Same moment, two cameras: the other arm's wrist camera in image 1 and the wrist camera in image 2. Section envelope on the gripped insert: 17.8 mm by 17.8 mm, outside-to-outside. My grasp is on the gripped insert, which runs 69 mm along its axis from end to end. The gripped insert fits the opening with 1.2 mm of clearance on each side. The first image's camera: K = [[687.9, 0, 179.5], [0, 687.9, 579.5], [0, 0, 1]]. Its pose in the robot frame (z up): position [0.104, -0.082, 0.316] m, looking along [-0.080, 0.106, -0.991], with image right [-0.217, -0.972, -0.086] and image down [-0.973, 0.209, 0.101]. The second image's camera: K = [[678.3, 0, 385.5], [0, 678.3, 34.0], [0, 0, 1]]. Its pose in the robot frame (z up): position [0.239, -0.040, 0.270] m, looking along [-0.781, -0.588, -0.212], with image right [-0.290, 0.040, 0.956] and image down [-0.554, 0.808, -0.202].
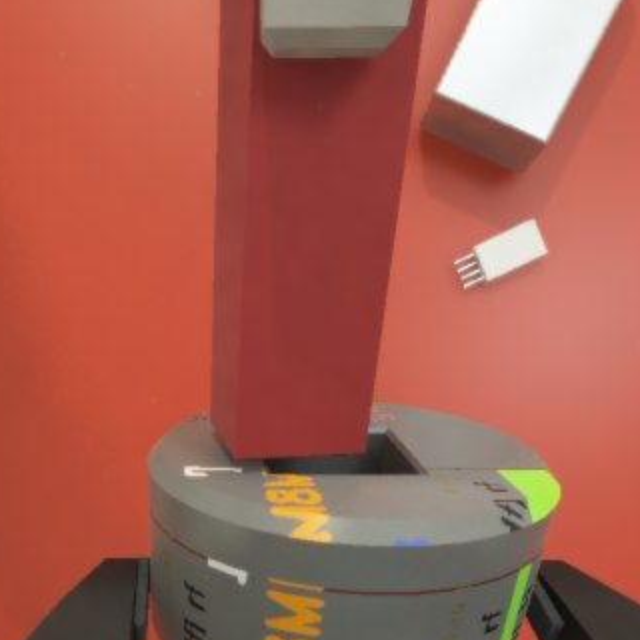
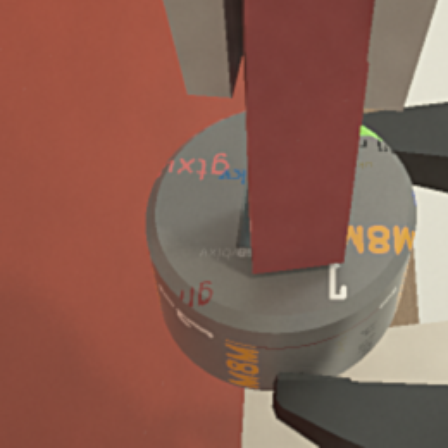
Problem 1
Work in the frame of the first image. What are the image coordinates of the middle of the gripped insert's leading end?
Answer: (282, 438)
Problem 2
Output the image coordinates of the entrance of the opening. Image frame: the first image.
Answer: (333, 448)
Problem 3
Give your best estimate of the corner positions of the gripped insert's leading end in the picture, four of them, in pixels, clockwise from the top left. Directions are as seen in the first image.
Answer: (210, 423), (322, 418), (364, 455), (234, 461)
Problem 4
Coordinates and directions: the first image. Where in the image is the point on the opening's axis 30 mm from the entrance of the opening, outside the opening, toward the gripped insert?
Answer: (359, 215)
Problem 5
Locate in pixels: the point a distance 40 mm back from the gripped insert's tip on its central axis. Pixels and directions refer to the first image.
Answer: (308, 99)
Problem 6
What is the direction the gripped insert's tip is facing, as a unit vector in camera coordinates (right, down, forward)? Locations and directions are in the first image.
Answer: [0.00, 0.87, 0.49]
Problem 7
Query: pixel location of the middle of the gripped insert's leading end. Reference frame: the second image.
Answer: (294, 230)
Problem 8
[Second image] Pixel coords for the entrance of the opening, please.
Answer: (292, 204)
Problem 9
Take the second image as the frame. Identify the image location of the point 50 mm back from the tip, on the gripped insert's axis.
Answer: (301, 47)
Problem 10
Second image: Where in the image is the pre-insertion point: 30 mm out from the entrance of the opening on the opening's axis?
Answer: (295, 107)
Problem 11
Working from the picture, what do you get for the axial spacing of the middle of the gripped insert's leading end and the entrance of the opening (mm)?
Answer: 1.8 mm
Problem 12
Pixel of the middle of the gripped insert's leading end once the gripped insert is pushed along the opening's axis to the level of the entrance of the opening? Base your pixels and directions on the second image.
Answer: (294, 235)
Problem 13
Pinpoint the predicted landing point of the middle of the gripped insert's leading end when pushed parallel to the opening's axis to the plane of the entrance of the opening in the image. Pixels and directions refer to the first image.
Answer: (281, 450)
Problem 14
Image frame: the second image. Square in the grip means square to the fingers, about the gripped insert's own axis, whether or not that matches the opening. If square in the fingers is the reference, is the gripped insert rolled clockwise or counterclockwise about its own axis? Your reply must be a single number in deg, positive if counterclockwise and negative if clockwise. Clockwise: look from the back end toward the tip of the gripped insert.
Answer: 12
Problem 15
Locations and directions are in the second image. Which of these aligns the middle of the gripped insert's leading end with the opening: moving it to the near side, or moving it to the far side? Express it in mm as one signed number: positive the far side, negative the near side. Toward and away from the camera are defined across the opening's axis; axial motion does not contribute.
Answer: 7.7
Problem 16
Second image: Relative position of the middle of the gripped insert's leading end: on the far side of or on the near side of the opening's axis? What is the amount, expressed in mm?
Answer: Near side, 7.7 mm
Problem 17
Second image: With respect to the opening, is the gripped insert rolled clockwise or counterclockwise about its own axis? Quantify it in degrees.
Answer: Counterclockwise, 8°
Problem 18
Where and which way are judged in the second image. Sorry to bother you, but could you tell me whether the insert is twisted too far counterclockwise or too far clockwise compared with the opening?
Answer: Counterclockwise
